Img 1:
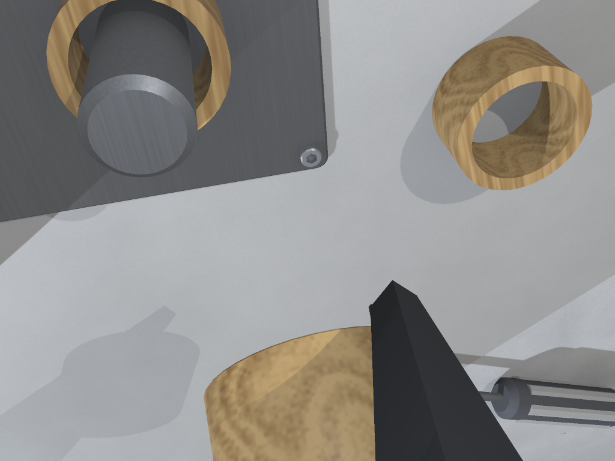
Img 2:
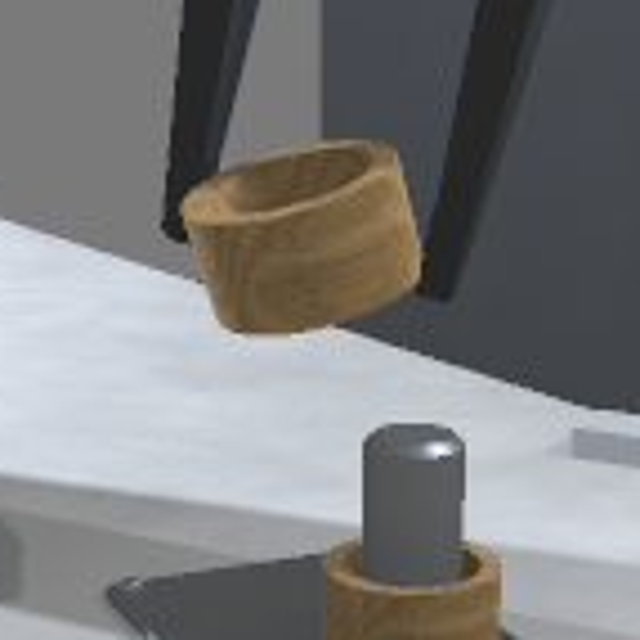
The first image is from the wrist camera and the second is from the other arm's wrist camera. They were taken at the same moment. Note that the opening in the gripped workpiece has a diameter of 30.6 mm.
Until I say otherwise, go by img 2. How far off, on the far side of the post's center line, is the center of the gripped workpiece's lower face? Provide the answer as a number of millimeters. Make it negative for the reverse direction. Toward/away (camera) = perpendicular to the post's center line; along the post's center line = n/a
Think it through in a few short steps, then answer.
Img 2: leading end at (320, 289), post at (415, 433)
Img 1: leading end at (314, 375), post at (138, 134)
Let g be the gap along the axis, d the offset away from img 2's camera, and s the offset to the right in img 2
s ≈ -18.8 mm
In img 2 it looks 25.4 mm out along the axis: 0.96 g + 0.26 d + 0.01 s = 25.4
In img 1 it looks 32.2 mm across the axis (right is positive): -0.99 d + 0.16 s = 32.2
Solving: g = 36.3 mm, d = -35.6 mm
Answer: -35.6
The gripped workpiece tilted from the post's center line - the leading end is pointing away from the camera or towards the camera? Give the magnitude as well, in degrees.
10° away
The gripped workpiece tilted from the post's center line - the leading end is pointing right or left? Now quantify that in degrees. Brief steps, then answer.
Leading end at (320, 289)
20 mm back along its center line: (289, 183)
If it were straight, that would be at (320, 176)
The difference has a component of 29.9 px left
At about 5.72 px/mm, that's 29.9 / 5.72 = 5.2 mm
Its tail end leans asin(5.2 / 20) = 15° that way, so its leading end points right
Answer: 15° right
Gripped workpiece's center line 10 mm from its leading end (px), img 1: (328, 431)
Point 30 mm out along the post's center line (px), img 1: (132, 237)
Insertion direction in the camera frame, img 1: [-0.19, -0.62, 0.76]
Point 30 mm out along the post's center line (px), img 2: (418, 291)
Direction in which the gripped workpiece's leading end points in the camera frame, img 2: [0.20, 0.82, 0.53]
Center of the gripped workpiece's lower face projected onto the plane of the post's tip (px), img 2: (320, 481)
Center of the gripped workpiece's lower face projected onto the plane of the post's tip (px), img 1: (282, 243)
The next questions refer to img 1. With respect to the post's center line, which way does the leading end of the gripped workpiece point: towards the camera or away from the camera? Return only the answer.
Towards
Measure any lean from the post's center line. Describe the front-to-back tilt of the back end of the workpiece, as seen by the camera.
Leaning away from the camera
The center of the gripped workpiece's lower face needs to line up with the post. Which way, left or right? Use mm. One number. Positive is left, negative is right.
26.0
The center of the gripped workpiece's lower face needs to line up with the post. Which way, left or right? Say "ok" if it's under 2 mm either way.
Left
